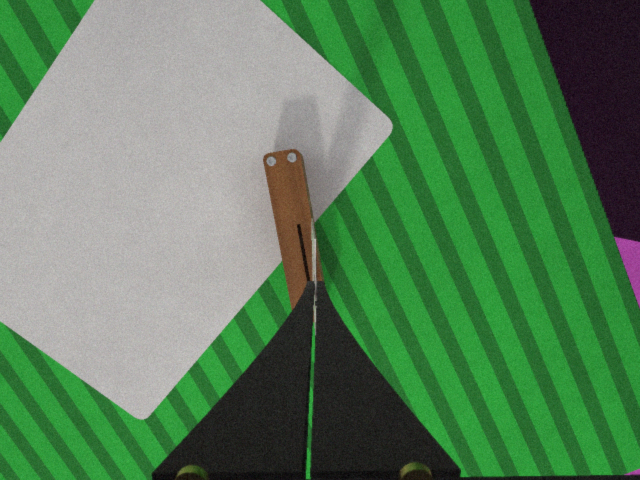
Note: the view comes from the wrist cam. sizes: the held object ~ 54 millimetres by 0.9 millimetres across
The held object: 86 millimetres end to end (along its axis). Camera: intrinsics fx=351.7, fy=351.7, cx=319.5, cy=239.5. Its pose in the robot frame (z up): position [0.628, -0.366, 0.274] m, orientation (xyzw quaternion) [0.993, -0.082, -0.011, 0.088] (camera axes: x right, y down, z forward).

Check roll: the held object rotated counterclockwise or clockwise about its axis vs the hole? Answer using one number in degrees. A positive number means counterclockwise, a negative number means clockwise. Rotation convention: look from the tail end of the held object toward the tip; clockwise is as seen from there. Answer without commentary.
-9
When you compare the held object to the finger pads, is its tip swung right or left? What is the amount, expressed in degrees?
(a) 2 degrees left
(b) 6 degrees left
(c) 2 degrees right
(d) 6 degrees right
a
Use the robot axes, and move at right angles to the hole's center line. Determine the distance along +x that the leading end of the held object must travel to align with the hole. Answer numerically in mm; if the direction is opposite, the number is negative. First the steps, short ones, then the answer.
Move right ≈ -5.2 mm, along [0.99, -0.17, 0.00]
Move down in the image ≈ 5.1 mm, along [-0.17, -0.99, 0.00]
x: -5.2 × 0.99 + 5.1 × -0.17 = -6.0 mm
So: -6.0
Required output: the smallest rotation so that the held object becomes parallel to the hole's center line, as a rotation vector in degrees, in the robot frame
[0, -3, 0]
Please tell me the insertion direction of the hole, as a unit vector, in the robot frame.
[0.00, 0.00, -1.00]
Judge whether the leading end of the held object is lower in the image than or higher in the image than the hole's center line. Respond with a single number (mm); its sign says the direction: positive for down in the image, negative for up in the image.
-5.1
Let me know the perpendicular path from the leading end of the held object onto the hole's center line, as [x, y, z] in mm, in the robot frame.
[-6.0, -4.1, 0.0]
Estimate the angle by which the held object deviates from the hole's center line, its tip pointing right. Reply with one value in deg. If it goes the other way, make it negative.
-3
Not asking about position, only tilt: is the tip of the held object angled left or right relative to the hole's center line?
left
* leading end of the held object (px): (312, 257)
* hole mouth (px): (305, 263)
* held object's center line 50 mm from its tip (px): (314, 277)
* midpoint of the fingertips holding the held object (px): (315, 285)
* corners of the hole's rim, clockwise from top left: (296, 224), (300, 223), (313, 300), (310, 301)
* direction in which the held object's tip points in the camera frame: [-0.04, -0.16, 0.99]
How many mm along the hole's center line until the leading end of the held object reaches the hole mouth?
Unclear when looking along the axis: about 0 to 13 mm. A side view would help.
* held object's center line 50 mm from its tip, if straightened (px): (310, 278)
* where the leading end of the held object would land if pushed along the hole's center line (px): (312, 256)
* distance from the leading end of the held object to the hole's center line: 7.3 mm
